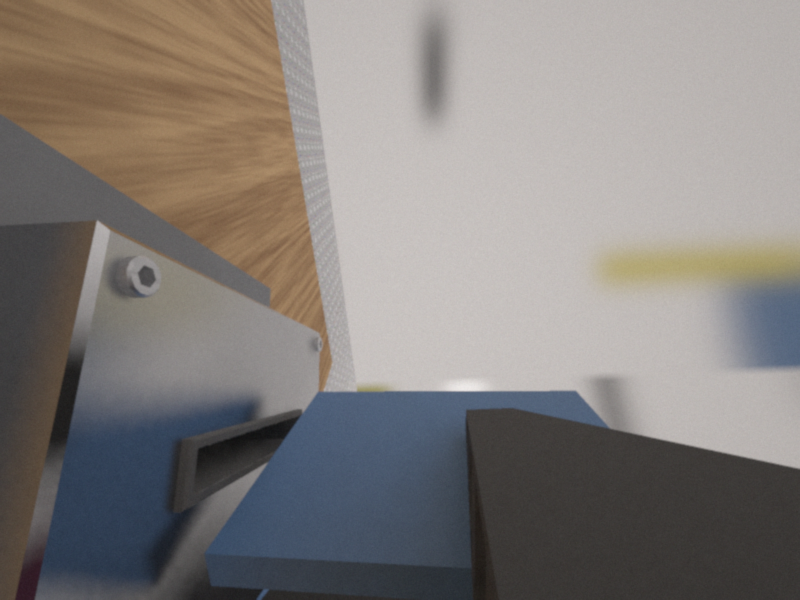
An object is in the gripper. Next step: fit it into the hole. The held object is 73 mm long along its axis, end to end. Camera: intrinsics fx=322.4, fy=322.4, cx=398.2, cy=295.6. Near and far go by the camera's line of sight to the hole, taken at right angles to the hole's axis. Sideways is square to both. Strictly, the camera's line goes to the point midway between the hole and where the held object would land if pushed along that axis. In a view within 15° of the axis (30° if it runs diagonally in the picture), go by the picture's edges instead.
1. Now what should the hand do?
Swing the object's tail end 3° toward the top of the picture and 4° away from the viewer, pivoting on its leading end. Roll it 26° clockwise, as seen from its tail end. Shift the object 3.2 mm toward the top of the picture and 1.5 mm away from the viewer. Then guide it straight in.
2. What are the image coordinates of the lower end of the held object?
(281, 457)
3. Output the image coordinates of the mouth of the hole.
(265, 441)
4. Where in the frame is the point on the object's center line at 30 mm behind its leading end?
(415, 459)
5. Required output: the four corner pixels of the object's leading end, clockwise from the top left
(317, 391), (319, 409), (209, 585), (203, 553)
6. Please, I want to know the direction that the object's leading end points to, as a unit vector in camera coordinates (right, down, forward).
[-0.99, 0.03, 0.11]
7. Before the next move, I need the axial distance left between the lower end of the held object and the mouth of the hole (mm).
4.7 mm
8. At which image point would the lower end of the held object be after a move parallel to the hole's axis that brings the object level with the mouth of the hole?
(260, 457)
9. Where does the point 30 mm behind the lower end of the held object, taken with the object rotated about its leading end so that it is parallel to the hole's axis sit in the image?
(415, 452)
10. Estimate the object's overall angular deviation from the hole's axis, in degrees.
5°
